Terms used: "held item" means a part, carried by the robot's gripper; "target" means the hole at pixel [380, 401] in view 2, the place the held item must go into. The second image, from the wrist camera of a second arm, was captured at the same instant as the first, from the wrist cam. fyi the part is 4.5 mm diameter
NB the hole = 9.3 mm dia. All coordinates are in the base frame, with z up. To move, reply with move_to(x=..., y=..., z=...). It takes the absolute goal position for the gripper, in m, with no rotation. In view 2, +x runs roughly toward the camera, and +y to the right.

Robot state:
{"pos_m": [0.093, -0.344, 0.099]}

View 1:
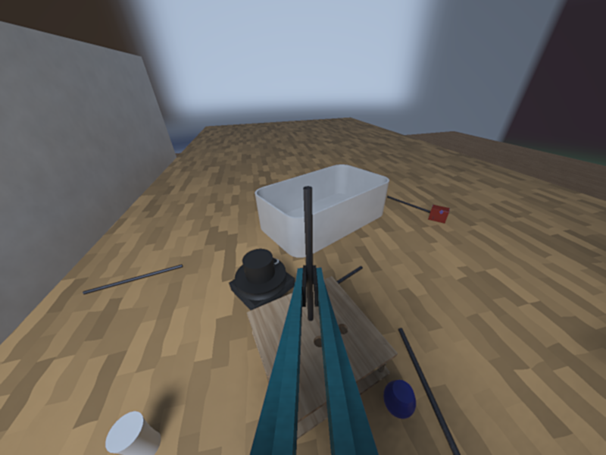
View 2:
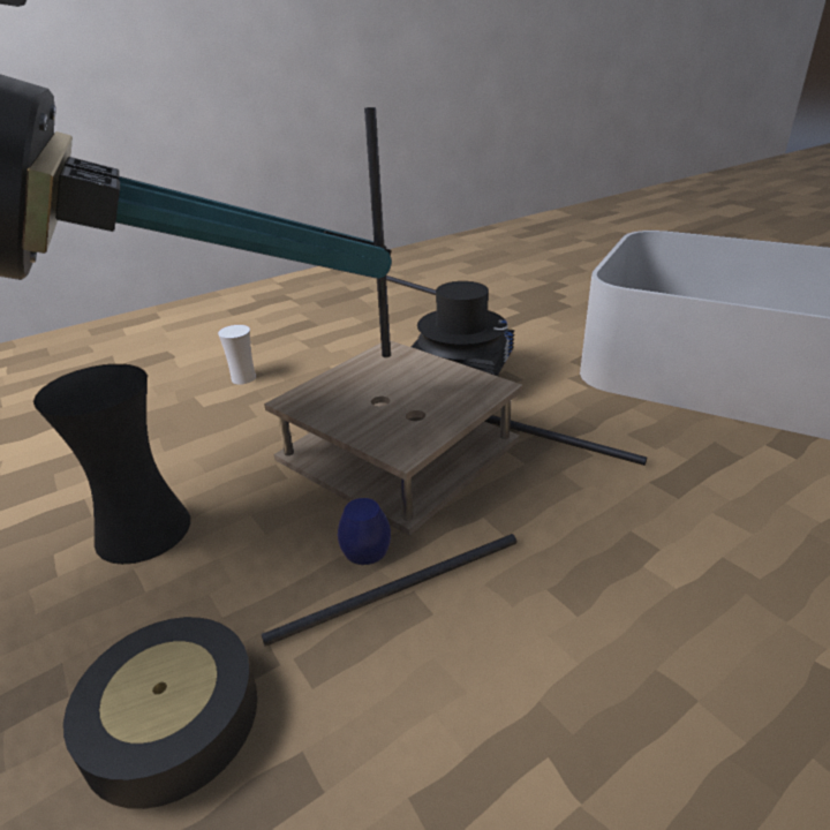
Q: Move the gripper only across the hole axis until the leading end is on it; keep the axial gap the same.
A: move_to(x=0.102, y=-0.348, z=0.099)

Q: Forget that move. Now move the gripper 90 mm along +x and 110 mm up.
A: move_to(x=0.183, y=-0.344, z=0.209)
